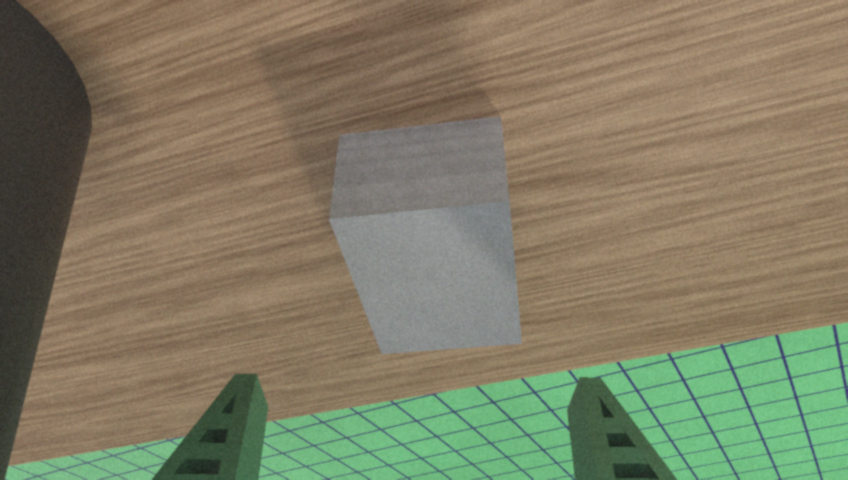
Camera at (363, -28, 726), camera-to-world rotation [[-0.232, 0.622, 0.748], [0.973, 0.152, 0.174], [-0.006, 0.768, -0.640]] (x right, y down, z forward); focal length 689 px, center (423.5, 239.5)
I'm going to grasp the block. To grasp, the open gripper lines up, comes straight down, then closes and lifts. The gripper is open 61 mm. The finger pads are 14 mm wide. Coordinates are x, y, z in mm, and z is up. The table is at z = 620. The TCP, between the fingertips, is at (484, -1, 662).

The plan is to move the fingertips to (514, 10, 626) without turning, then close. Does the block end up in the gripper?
No.

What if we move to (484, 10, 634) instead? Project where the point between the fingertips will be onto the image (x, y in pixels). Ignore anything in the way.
(464, 284)

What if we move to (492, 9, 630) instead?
(450, 289)

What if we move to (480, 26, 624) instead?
(536, 252)

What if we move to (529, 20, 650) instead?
(456, 440)
